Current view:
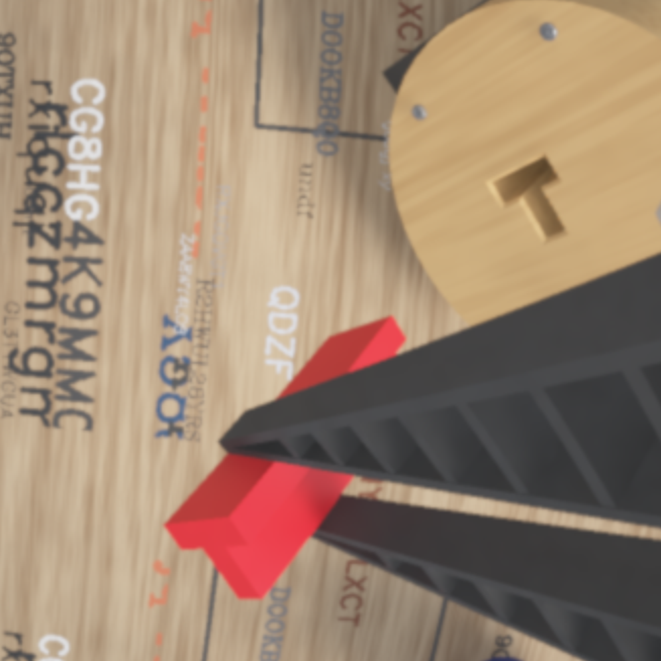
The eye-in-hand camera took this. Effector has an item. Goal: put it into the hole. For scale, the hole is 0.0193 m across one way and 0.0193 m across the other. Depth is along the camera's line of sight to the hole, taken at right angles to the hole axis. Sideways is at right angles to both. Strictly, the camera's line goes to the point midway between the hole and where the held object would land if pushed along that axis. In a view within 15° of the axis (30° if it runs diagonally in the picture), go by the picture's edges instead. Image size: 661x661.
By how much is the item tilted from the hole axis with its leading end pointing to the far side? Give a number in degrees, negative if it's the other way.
6.5

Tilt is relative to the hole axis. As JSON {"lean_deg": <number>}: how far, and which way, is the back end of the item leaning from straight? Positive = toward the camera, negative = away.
{"lean_deg": 6.5}
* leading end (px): (381, 361)
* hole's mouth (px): (535, 203)
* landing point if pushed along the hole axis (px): (507, 233)

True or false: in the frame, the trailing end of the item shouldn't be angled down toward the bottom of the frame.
True

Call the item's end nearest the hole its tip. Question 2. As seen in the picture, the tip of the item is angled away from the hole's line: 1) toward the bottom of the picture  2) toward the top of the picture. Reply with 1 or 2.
2

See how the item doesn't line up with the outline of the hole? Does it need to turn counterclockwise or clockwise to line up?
counterclockwise

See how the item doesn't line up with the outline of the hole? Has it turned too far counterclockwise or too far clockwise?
clockwise
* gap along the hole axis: 63 mm
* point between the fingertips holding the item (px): (272, 472)

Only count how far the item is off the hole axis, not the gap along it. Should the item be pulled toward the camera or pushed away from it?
pulled

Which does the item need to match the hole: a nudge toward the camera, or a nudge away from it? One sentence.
It needs a nudge toward the camera.
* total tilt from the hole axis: 9.0 degrees
